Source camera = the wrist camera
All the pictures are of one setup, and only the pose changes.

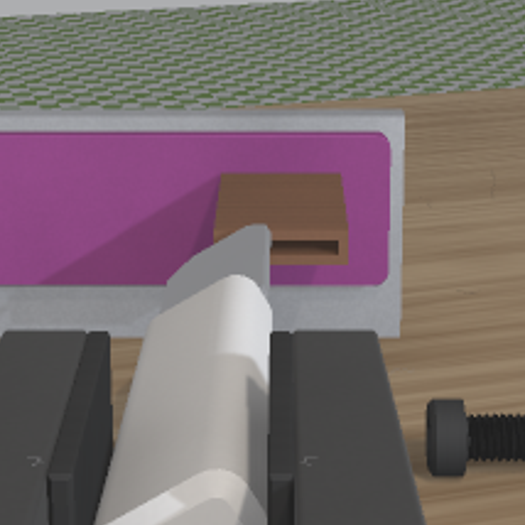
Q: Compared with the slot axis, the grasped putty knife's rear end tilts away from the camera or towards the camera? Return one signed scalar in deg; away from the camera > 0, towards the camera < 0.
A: -3
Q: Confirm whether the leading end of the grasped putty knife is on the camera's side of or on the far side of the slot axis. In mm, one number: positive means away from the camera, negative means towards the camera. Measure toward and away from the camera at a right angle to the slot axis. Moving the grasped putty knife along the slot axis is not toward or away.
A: -1.2
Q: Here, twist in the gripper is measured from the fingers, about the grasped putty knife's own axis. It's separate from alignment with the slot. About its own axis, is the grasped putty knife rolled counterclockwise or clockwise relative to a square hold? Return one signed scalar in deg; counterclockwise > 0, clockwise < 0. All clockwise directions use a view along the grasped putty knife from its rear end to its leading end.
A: 31
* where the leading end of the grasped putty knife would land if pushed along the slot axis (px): (221, 237)
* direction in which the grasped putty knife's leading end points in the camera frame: [0.00, -0.20, 0.98]

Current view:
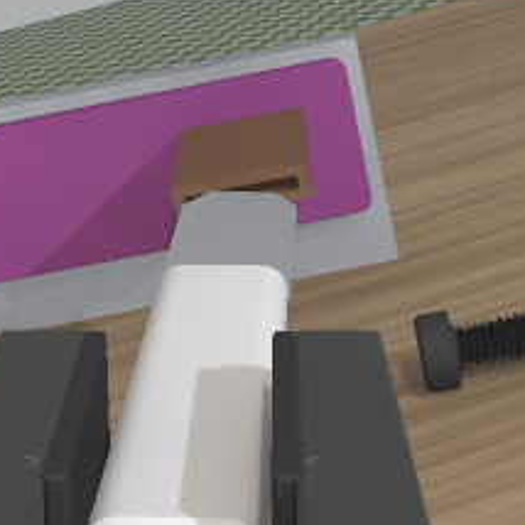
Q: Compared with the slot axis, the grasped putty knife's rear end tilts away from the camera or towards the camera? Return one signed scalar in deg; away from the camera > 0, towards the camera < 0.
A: 1
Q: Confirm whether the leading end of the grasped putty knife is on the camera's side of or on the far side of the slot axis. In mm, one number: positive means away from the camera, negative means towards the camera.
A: 0.0
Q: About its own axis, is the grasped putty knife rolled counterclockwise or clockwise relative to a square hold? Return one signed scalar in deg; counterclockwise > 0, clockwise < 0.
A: 0
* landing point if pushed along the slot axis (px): (243, 193)
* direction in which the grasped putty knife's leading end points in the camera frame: [0.04, -0.30, 0.95]

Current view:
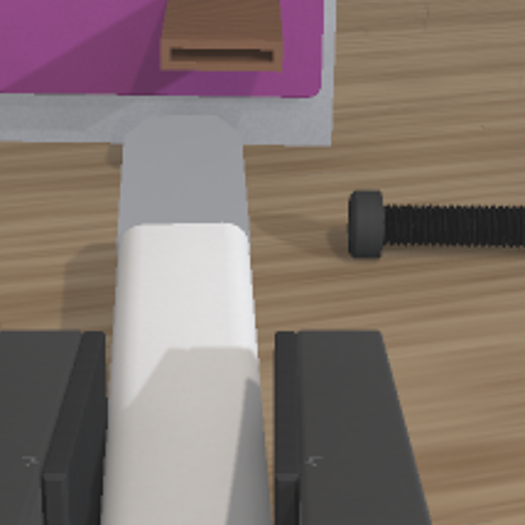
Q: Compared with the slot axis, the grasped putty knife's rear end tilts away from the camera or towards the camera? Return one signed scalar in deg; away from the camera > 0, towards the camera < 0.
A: 6
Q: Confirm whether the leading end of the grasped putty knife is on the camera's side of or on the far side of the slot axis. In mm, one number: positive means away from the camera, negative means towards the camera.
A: -1.0
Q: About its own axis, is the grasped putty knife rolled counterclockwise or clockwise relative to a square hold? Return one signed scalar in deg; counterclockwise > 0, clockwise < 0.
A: 0
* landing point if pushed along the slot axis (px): (190, 47)
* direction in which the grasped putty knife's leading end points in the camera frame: [-0.06, -0.44, 0.89]

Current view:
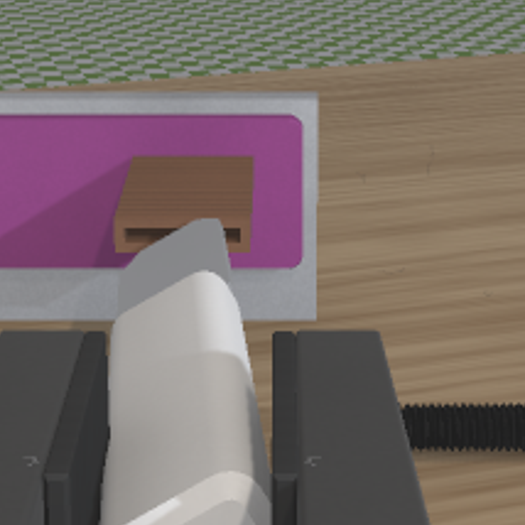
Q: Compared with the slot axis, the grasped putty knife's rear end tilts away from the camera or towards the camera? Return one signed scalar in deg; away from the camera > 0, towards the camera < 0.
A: -5
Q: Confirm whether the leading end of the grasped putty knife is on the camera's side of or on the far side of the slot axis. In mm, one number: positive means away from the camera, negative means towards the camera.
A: -0.3
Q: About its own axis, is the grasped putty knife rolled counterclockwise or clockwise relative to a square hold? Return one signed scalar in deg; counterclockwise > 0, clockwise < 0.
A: 29
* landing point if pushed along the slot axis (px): (171, 232)
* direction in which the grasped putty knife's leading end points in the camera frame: [-0.09, -0.21, 0.97]

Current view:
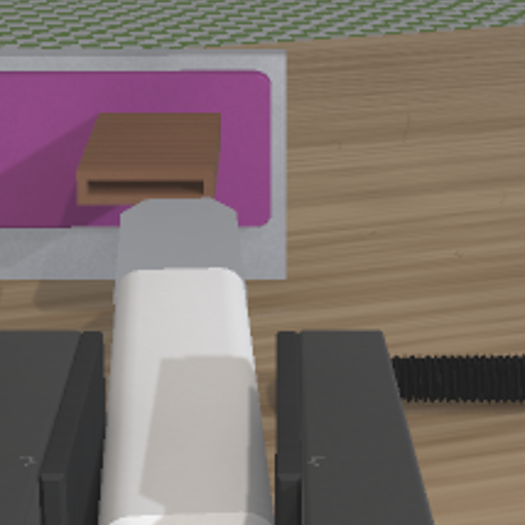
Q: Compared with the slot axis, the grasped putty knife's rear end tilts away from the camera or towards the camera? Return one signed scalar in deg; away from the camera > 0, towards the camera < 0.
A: -1
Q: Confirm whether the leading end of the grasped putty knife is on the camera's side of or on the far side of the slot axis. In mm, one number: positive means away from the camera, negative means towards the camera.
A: 0.4
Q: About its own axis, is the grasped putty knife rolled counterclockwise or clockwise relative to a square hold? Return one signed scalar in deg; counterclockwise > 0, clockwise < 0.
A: 0
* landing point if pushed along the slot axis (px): (178, 197)
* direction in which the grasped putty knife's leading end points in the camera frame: [-0.07, -0.28, 0.96]

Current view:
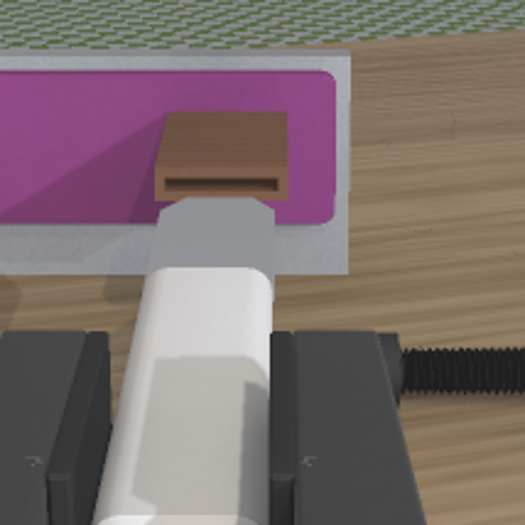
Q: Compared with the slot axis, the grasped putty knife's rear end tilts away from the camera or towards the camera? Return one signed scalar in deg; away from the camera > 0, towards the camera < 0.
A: 0
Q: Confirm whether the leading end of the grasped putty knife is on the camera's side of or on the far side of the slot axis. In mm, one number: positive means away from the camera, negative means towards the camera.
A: 0.0
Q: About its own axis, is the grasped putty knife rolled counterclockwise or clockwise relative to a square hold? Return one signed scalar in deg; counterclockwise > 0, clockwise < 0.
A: 0
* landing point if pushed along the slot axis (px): (221, 184)
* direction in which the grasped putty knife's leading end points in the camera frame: [0.00, -0.29, 0.96]
